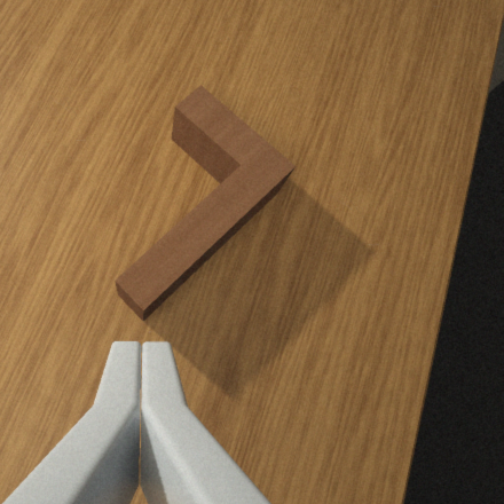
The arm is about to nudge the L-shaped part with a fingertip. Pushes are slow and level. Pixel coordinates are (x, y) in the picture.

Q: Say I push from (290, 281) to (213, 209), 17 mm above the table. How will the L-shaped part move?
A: It slides along with almost no turn.
